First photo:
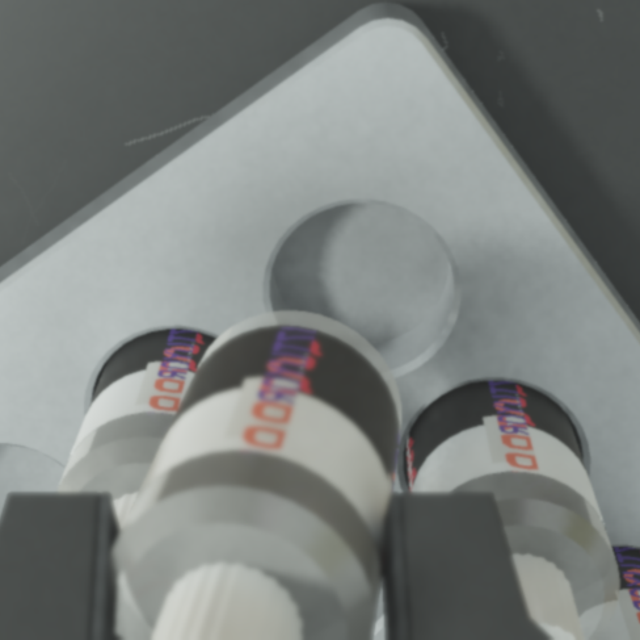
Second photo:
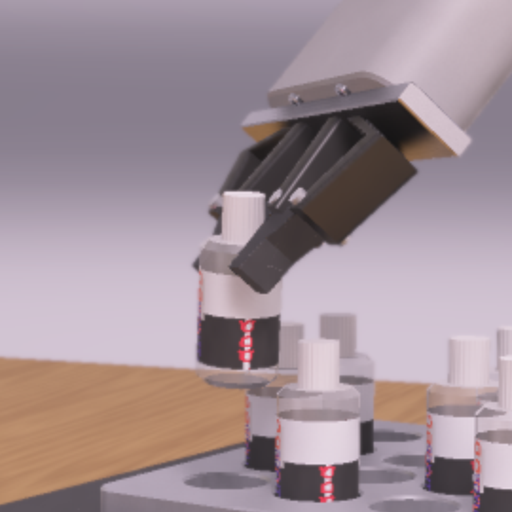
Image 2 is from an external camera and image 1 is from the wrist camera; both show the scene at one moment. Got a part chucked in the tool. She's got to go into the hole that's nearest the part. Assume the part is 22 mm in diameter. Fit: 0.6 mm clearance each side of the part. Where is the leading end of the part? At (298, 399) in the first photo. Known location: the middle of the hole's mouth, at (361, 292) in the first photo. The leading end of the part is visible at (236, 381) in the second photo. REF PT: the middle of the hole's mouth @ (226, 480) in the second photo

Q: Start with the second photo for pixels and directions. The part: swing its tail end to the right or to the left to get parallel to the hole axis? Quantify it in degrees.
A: left, 2°

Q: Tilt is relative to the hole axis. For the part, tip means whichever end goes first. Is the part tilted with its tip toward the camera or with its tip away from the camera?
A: It's tilted 5° with its tip away from the camera.

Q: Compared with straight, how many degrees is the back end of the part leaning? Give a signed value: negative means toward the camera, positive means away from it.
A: -5°

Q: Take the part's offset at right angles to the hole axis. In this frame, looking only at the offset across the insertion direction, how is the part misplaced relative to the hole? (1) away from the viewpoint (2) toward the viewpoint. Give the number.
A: 2
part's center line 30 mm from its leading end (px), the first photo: (250, 563)
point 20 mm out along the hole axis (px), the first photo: (363, 362)
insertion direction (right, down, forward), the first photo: [0.07, -0.27, 0.96]
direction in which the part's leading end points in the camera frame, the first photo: [0.17, -0.27, 0.95]
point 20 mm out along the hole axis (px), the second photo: (226, 408)
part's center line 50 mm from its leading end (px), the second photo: (244, 195)
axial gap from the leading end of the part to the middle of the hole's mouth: 28.4 mm
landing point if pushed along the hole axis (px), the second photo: (236, 485)
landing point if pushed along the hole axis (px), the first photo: (306, 295)

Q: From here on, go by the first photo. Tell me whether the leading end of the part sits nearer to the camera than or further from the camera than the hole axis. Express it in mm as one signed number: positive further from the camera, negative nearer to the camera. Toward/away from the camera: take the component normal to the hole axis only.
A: 0.6
